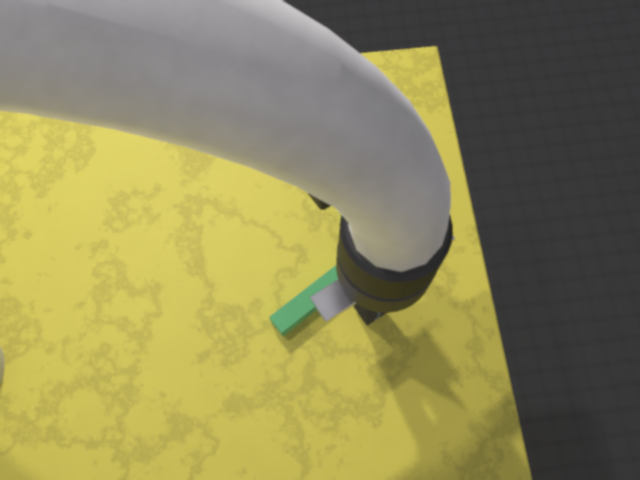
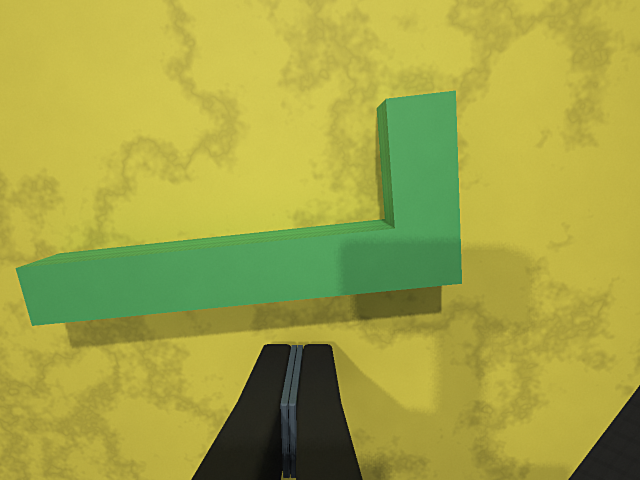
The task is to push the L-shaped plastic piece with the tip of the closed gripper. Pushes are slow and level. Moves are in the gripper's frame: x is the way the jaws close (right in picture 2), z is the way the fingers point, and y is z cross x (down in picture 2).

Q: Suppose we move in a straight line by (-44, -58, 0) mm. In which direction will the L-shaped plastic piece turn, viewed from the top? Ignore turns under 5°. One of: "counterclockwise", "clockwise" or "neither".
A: clockwise

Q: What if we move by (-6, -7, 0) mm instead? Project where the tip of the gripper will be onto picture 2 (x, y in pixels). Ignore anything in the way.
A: (280, 354)

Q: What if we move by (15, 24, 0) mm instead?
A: (341, 433)
